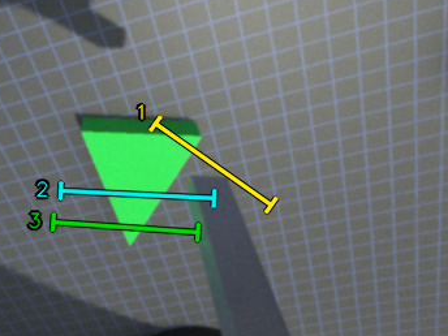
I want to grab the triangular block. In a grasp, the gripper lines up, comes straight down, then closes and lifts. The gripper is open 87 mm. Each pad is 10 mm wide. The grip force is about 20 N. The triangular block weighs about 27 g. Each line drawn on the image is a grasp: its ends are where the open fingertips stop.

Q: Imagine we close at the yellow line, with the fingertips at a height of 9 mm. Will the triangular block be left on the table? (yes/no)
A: yes
